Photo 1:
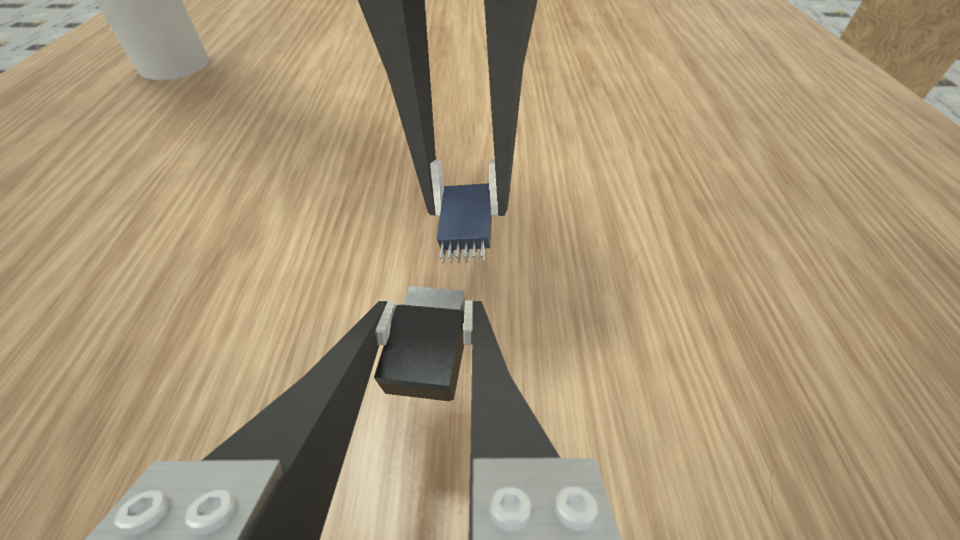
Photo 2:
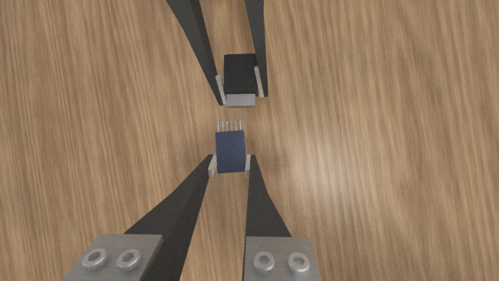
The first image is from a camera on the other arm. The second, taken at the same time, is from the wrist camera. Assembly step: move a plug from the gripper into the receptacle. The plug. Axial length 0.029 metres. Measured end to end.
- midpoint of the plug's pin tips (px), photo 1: (462, 259)
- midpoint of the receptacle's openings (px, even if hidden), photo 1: (438, 294)
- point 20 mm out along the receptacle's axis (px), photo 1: (450, 245)
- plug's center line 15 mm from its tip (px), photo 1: (465, 222)
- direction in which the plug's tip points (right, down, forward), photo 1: [-0.05, 0.84, -0.54]
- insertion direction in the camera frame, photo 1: [-0.14, 0.80, -0.58]
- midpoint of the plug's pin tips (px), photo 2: (229, 121)
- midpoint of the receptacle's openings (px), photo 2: (241, 106)
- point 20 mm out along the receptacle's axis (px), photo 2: (241, 139)
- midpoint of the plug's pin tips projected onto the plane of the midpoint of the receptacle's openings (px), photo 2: (229, 105)
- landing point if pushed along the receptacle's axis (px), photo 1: (456, 286)
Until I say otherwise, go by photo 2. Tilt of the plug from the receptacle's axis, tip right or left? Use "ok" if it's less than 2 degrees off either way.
left
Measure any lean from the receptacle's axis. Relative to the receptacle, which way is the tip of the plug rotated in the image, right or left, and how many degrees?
Left, 4.3 degrees
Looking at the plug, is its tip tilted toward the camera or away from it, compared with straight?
away
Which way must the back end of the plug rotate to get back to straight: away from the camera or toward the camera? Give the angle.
Away from the camera, 4.1°
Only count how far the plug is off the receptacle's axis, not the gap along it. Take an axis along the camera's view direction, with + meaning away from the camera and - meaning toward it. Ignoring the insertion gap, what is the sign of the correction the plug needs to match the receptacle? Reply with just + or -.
+
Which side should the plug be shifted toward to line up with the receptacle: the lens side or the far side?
the far side
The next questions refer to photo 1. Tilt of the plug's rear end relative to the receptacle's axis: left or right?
left
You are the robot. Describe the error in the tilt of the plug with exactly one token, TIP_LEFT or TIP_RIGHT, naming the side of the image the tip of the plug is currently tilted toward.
TIP_RIGHT
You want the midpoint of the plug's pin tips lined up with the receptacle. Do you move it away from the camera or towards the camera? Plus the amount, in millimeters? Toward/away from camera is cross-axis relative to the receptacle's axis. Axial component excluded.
7.0 mm away
